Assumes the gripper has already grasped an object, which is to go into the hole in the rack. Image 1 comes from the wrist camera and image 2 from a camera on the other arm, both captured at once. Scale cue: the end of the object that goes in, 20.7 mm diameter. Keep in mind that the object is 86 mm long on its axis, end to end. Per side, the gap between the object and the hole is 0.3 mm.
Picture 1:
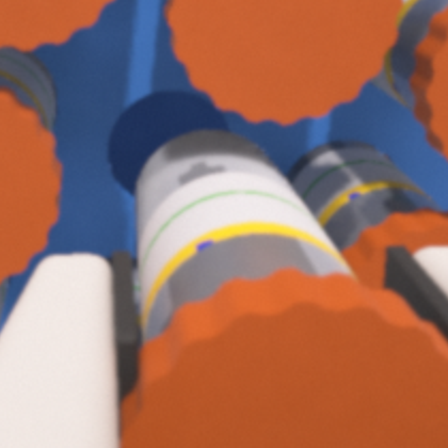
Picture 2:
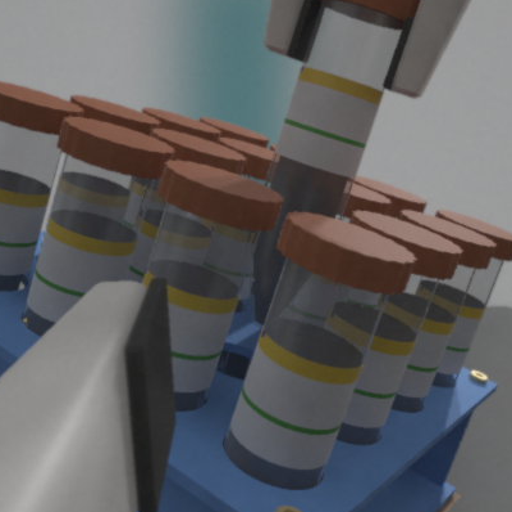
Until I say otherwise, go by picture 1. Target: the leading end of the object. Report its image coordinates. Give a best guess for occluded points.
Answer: [197, 170]

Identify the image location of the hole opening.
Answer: [170, 152]

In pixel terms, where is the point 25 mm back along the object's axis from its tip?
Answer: [214, 216]

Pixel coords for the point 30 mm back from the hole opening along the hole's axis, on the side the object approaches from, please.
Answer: [186, 210]

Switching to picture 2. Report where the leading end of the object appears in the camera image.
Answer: [262, 325]

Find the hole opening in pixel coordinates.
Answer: [236, 360]

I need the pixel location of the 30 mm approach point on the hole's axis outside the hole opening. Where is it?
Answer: [272, 251]

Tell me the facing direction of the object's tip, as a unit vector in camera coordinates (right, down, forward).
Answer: [-0.30, 0.94, 0.14]

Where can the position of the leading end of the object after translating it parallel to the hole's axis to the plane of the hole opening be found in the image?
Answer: [249, 365]

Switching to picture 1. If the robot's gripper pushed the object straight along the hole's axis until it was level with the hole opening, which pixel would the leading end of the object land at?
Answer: [191, 151]

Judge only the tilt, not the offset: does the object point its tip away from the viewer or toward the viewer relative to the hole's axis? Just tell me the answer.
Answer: Away

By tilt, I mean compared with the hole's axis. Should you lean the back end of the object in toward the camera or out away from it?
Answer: away

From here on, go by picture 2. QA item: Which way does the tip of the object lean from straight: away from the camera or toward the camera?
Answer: The tip leans 2.8° toward the camera.

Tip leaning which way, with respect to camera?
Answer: Toward the camera.
